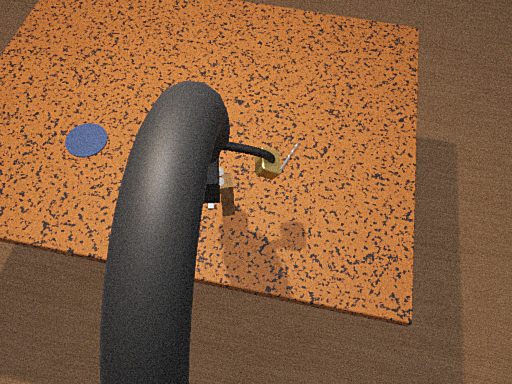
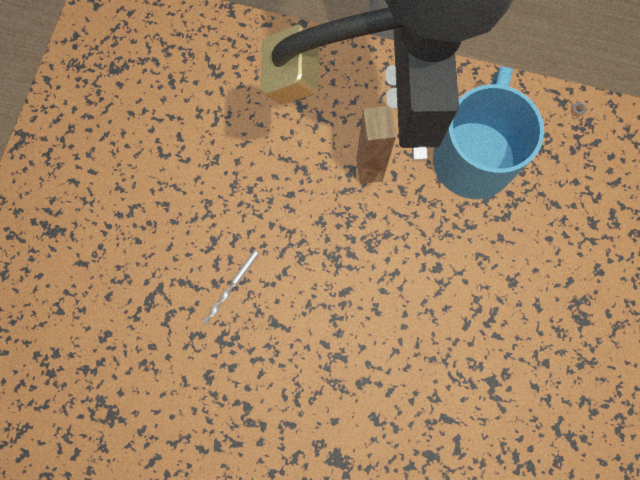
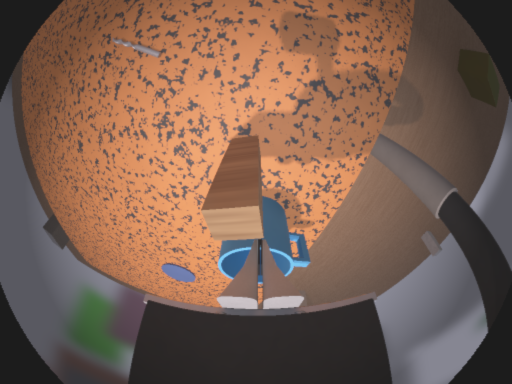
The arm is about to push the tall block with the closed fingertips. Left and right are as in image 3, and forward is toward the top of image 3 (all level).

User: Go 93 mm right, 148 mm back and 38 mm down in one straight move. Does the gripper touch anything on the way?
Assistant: No.
